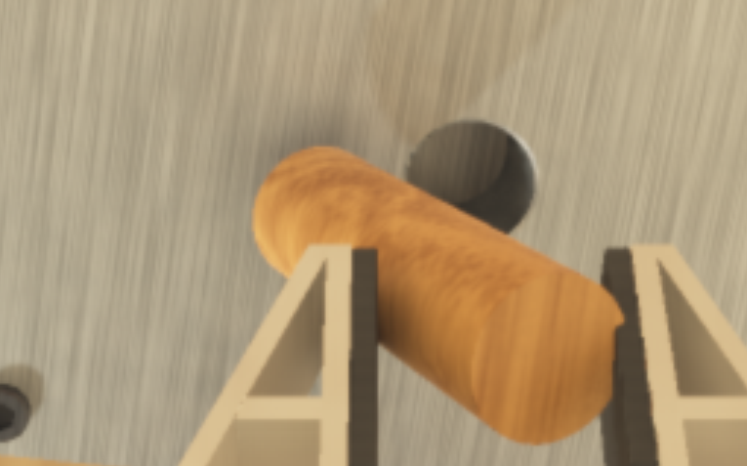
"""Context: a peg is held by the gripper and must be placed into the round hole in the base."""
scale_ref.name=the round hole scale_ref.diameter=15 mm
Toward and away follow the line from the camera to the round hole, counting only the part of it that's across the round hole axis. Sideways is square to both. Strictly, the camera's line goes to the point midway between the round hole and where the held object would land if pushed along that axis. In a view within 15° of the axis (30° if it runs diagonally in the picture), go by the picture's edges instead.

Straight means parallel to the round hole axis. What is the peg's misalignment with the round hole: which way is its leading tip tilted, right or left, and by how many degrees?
Left, 18 degrees

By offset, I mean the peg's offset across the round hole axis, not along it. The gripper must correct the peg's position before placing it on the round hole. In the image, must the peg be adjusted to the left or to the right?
To the right

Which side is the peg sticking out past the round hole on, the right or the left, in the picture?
left

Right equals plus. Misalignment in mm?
-17 mm
